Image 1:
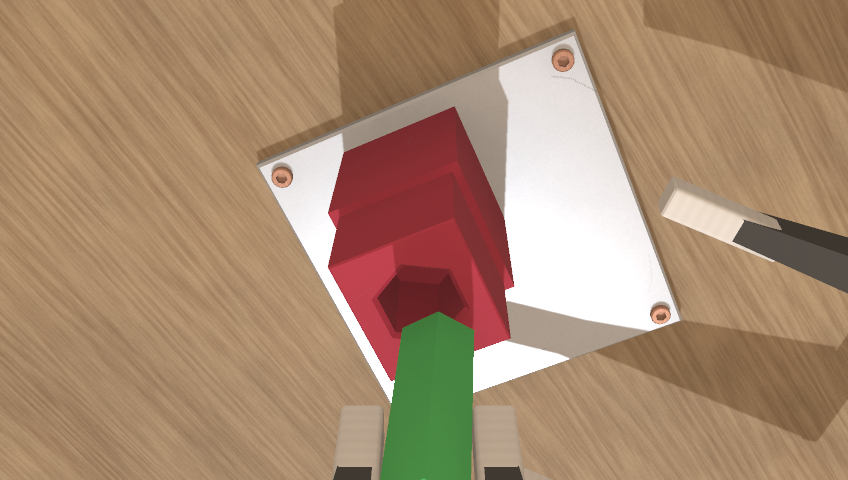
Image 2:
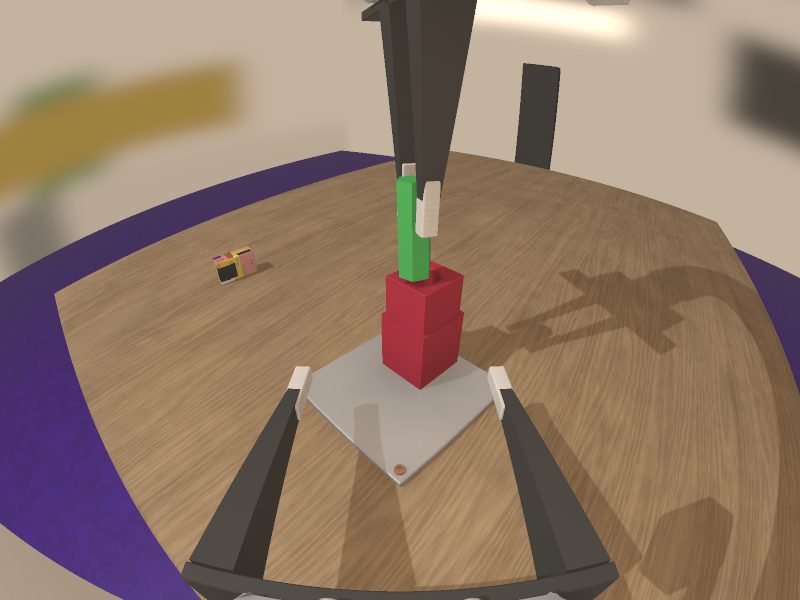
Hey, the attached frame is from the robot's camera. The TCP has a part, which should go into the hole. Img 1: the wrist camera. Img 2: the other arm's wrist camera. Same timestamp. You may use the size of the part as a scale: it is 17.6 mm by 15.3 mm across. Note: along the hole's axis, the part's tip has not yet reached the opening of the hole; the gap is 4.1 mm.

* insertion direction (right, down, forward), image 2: [-0.01, 0.84, 0.55]
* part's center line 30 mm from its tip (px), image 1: (430, 438)
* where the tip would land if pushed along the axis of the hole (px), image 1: (438, 335)
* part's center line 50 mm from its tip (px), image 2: (414, 179)
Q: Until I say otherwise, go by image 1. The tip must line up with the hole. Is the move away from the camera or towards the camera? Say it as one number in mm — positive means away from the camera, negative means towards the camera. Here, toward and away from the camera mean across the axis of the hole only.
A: -7.9
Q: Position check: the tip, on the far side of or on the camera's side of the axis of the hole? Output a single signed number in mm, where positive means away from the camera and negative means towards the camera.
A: 7.9
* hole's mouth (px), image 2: (425, 275)
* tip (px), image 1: (438, 346)
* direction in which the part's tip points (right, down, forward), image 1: [0.06, -0.46, 0.89]
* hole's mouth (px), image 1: (420, 304)
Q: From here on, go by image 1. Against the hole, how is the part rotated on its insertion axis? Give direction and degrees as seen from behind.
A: Clockwise 24°
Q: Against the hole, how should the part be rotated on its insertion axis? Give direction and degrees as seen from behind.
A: Anticlockwise 24°
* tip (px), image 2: (414, 274)
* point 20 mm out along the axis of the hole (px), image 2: (427, 241)
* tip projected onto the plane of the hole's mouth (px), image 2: (414, 280)
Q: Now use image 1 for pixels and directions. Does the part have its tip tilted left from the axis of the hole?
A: no
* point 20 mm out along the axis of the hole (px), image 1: (419, 357)
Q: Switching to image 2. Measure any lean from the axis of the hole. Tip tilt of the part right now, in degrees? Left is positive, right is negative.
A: -2°
